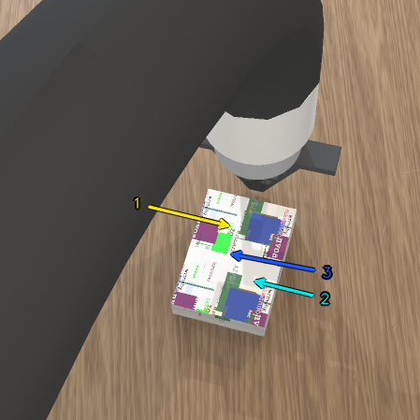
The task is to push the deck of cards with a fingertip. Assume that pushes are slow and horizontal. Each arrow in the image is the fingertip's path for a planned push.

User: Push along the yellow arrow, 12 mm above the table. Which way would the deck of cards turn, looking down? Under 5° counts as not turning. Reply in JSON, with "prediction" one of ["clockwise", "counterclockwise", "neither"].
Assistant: {"prediction": "clockwise"}
